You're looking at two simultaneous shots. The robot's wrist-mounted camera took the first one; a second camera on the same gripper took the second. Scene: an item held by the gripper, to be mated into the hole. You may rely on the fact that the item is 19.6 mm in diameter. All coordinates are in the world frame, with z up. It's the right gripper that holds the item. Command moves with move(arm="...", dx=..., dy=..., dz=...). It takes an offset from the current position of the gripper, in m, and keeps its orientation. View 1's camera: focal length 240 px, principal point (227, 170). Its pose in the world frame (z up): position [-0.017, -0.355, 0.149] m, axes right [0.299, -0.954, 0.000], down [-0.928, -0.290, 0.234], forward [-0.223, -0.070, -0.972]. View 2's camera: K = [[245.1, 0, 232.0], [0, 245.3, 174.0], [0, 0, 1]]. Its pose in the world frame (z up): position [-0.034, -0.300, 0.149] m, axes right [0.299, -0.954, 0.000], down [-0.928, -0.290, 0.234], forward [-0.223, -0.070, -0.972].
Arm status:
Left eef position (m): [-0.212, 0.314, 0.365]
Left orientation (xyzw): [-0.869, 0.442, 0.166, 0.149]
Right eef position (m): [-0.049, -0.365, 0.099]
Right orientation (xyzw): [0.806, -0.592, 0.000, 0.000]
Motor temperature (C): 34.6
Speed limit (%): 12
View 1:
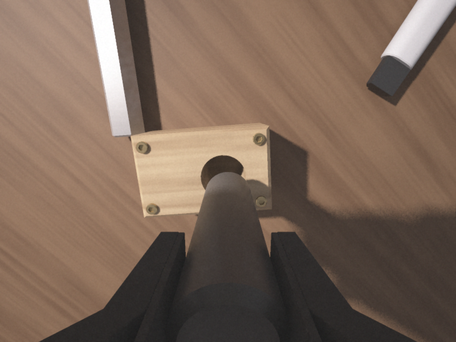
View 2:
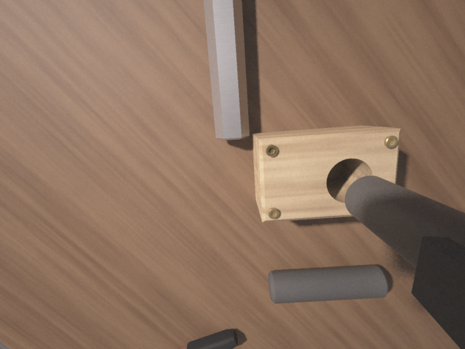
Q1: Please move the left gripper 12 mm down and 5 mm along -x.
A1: move(arm="left", dx=-0.005, dy=0.000, dz=-0.012)

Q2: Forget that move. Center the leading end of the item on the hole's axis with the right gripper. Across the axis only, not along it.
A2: move(arm="right", dx=0.003, dy=0.003, dz=0.000)
